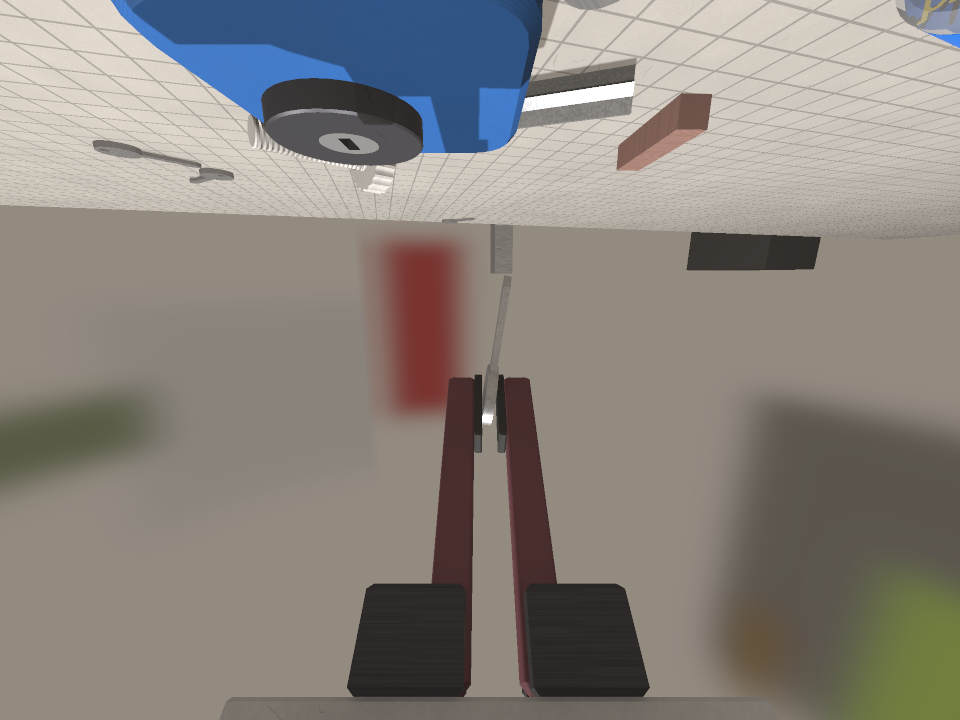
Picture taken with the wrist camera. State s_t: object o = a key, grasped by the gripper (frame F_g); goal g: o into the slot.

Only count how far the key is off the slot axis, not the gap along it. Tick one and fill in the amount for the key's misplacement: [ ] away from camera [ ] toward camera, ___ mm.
Away from camera, 16.4 mm
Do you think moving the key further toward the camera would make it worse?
No
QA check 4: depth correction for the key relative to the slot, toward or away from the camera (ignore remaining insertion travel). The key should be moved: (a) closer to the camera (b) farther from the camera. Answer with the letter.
a
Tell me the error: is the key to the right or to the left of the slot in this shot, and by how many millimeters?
To the right, 38.6 millimeters
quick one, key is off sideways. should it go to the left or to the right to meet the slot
to the left
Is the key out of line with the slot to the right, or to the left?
right
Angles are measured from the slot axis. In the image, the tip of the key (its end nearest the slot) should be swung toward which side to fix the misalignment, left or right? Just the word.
left
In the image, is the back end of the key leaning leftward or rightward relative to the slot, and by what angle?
Leftward, 8°
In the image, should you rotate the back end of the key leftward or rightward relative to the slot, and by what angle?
Rightward, 8°
